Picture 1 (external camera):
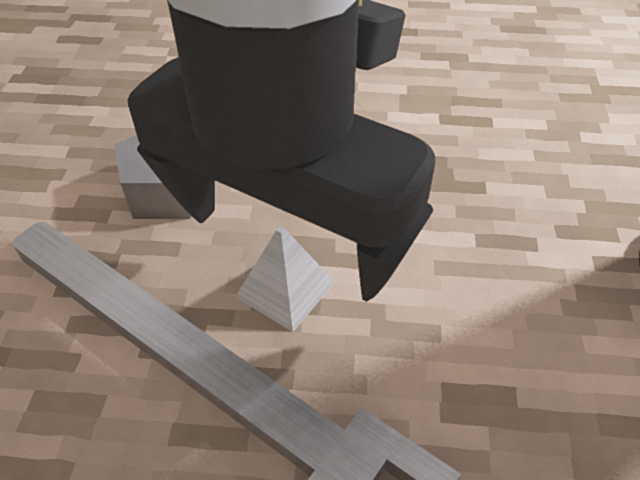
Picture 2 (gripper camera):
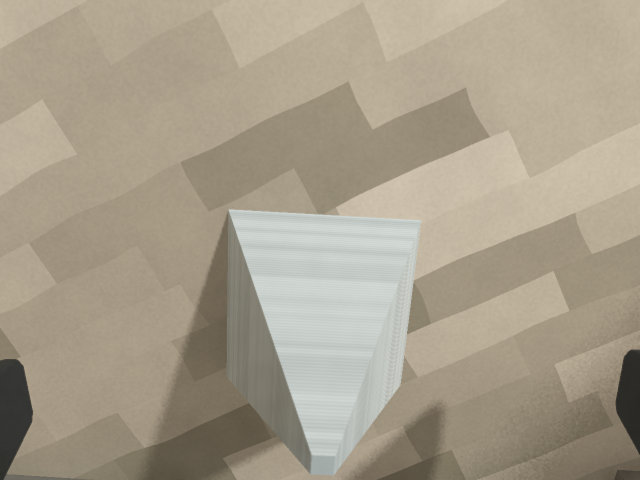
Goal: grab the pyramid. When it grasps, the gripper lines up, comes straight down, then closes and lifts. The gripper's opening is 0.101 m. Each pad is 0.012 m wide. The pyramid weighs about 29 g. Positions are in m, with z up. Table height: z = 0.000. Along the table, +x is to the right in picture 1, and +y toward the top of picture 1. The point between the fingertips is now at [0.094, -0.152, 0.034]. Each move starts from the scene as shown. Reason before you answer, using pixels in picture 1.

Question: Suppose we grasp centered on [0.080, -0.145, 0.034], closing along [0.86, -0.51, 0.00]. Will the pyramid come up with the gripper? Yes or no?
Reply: Open fingertips: [185, 206] and [339, 279]
Their height above the table: 0.034 m
Way in: clear.
The fingers overlap it by 0.018 m from their tips.
Width at the pads: 0.016 m
Once gripped, the pads press on it about 20° from head-on.
Weight: about 29 g
Center of mass: [284, 274], 0.000 m horizontally from the middle of where it's gripped
The pads can hold that.
Answer: Yes

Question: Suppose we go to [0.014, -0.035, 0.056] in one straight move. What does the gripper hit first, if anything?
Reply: Path of the gripper's tip: [284, 252] to [161, 86]
Height above the table: 0.034 m to 0.056 m
Nothing is in the way.
Answer: Nothing

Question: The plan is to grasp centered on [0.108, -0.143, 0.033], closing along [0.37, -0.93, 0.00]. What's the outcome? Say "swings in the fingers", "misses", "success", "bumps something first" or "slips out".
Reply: Open fingertips: [278, 180] and [346, 313]
Their height above the table: 0.033 m
Way in: clear.
The fingers overlap it by 0.003 m from their tips.
They meet a corner or a slope.
That's too steep for friction to hold.
Answer: slips out

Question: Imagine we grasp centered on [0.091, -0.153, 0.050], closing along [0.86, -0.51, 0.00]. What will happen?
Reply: Open fingertips: [198, 199] and [363, 274]
Their height above the table: 0.050 m
Way in: clear.
The fingers overlap it by 0.003 m from their tips.
Width at the pads: 0.005 m
Once gripped, the pads press on it about 20° from head-on.
Weight: about 29 g
Center of mass: [284, 274], 0.000 m horizontally from the middle of where it's gripped
The pads can hold that.
Answer: It's held firmly, and lifts cleanly.

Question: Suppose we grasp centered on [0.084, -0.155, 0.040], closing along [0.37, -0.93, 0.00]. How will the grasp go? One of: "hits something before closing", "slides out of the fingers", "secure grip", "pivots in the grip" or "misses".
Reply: Open fingertips: [235, 186] and [297, 324]
Their height above the table: 0.040 m
Way in: clear.
The fingers overlap it by 0.009 m from their tips.
They meet a corner or a slope.
That's too steep for friction to hold.
Answer: slides out of the fingers
